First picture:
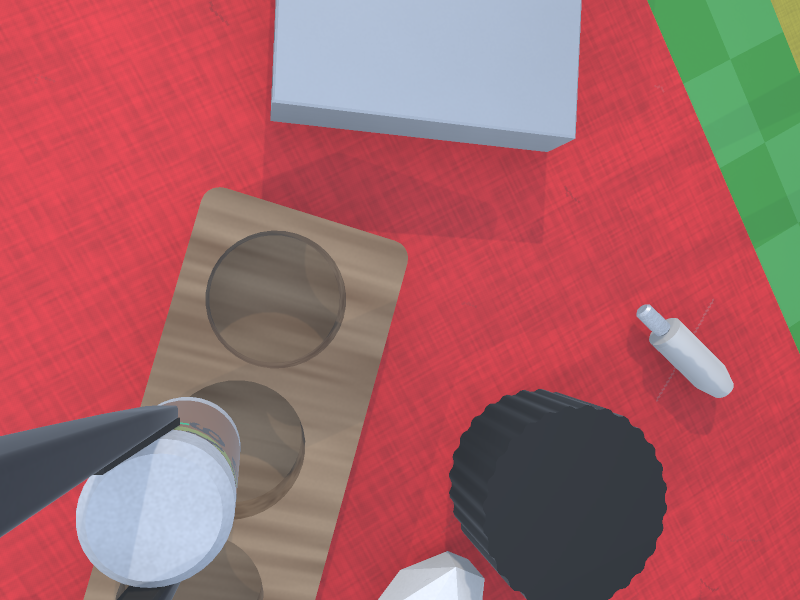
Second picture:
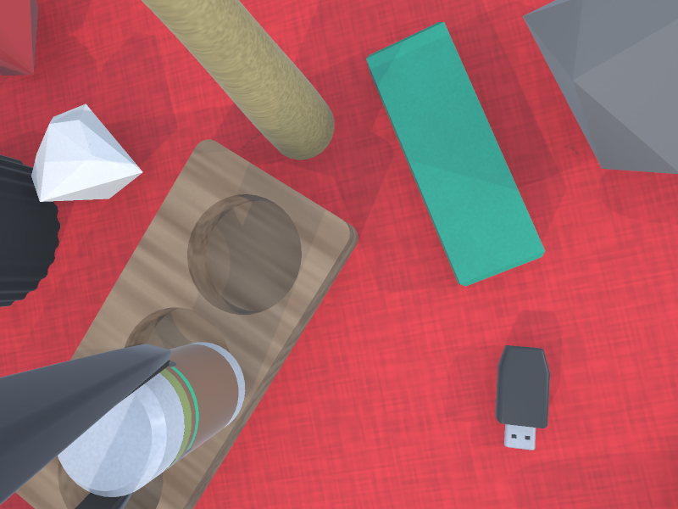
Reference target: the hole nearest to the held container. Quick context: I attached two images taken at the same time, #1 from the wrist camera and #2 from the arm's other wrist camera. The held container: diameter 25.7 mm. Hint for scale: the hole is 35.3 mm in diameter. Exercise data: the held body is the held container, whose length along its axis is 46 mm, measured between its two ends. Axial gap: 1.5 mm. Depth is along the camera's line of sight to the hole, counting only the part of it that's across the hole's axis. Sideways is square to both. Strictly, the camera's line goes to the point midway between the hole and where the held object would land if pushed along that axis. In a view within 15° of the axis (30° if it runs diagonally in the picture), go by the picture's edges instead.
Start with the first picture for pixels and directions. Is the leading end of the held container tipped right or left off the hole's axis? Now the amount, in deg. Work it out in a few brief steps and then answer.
Leading end at (186, 447)
30 mm back along its center line: (169, 486)
If it were straight, that would be at (169, 486)
The difference has a component of 0.0 px left
At about 5.44 px/mm, that's 0.0 / 5.44 = 0.0 mm
Its tail end leans asin(0.0 / 30) = 0° that way
=> 0 degrees

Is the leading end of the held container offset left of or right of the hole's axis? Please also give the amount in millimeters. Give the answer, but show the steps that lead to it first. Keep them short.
Leading end at (186, 447), hole at (234, 450)
Gap along the axis ≈ 1.5 mm
Pushed straight in, it lands at (187, 446)
Its miss has a component of 47.8 px left
Scale that way ≈ 4.19 px/mm
Offset = 47.8 / 4.19 = 11.4 mm
=> left, 11.4 mm

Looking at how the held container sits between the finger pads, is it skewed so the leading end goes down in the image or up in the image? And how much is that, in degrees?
0 degrees

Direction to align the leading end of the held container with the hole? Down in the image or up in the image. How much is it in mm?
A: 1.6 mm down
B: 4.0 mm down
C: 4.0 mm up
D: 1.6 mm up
A
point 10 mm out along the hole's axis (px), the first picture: (233, 460)
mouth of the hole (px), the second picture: (175, 367)
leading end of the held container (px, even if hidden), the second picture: (205, 385)
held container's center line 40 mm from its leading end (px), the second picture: (122, 426)
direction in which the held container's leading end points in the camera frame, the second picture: [0.18, 0.04, 0.98]
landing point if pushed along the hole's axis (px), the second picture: (207, 384)
